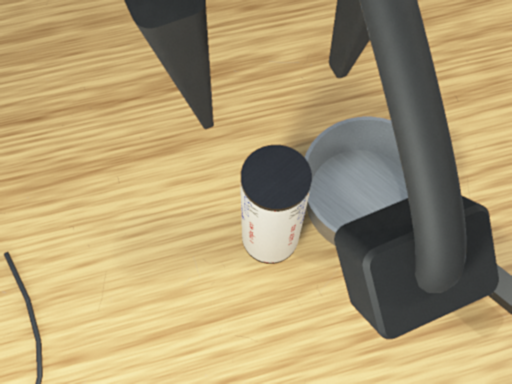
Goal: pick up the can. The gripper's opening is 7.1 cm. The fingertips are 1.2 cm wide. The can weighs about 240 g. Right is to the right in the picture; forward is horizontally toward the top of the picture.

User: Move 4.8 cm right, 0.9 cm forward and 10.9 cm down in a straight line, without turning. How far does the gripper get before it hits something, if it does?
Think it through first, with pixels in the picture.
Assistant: Path of the gripper's tip: (272, 94) to (334, 170)
Height above the table: 26.3 cm to 15.4 cm
Nothing is in the way.
Answer: All the way
